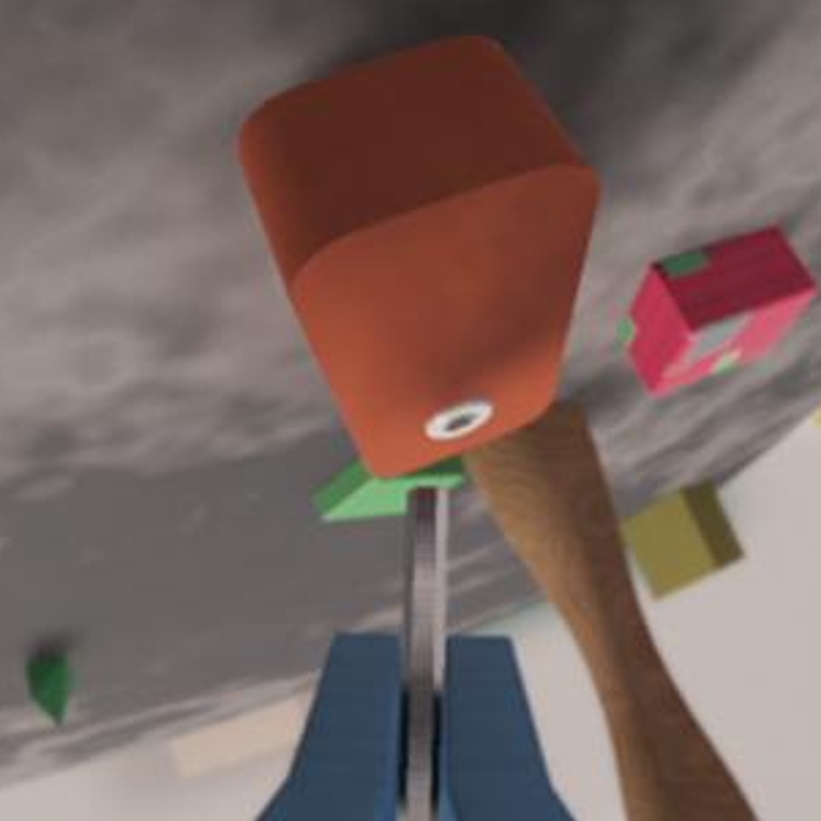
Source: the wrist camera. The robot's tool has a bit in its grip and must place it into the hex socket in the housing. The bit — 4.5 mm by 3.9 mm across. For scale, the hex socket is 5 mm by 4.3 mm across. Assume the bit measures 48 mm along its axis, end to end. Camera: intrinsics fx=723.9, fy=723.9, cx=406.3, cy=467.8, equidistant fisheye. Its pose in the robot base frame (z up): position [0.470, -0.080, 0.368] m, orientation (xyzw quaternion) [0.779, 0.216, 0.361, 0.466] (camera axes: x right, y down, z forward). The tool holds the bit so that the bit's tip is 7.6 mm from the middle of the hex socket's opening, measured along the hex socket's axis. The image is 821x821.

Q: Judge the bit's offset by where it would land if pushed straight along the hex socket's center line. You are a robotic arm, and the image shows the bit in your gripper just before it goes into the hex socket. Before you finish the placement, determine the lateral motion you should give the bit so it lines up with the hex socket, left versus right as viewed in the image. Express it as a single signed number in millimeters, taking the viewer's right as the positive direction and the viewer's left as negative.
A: +6.7 mm
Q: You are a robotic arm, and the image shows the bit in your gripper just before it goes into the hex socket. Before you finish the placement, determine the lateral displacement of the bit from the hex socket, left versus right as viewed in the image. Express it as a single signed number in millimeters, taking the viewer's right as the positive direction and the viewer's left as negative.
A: -6.7 mm
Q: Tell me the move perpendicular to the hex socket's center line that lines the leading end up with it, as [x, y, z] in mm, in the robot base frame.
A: [8.6, 2.3, 0.0]
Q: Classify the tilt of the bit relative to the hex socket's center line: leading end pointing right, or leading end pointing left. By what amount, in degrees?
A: Right, 23°
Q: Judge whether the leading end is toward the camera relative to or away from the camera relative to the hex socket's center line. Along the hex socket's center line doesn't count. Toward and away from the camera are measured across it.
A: Toward
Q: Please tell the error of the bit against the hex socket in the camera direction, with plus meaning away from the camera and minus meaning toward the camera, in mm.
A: -5.9 mm
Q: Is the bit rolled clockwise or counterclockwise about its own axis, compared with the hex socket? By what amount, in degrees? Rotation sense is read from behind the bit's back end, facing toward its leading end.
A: Can't tell exactly from this view: somewhere between 8° clockwise and 23° counterclockwise. A closer look or another angle would help.
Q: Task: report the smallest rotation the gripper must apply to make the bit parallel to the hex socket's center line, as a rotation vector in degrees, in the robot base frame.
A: [-18, 15, 0]
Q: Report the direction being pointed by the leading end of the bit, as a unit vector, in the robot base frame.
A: [0.25, 0.30, -0.92]
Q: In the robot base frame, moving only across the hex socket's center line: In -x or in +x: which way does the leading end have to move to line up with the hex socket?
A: +x
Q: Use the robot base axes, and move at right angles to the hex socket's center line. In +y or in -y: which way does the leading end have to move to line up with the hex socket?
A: +y
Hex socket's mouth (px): x=461, y=422
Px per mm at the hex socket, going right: 8.3
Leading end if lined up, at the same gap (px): x=486, y=478
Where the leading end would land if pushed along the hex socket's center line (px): x=401, y=429
